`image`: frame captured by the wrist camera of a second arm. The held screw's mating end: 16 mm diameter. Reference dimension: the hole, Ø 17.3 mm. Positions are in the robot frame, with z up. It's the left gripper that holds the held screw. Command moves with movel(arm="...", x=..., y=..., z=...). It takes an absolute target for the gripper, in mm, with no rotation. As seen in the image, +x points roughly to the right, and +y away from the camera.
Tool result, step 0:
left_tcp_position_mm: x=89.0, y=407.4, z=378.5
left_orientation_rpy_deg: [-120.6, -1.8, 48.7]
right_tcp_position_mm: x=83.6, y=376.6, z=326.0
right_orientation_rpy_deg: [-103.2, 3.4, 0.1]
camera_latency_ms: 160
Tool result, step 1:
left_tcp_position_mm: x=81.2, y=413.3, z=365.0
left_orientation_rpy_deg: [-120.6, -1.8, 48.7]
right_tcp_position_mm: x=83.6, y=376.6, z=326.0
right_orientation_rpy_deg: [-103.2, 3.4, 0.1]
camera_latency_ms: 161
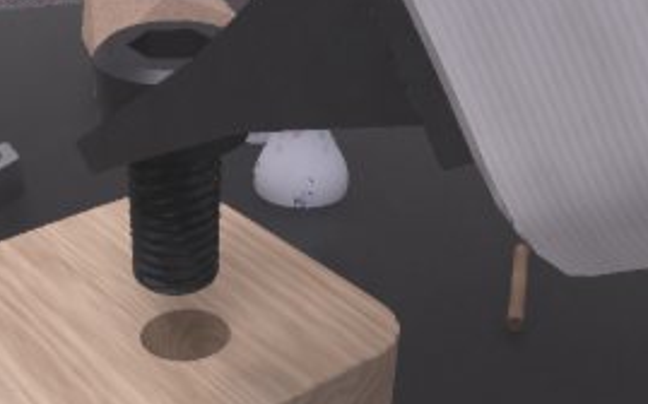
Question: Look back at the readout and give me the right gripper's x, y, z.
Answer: x=83.6, y=376.6, z=326.0
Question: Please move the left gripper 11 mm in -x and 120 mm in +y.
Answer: movel(arm="left", x=70.2, y=533.3, z=365.0)
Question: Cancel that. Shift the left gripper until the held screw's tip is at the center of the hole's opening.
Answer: movel(arm="left", x=82.2, y=414.5, z=350.1)
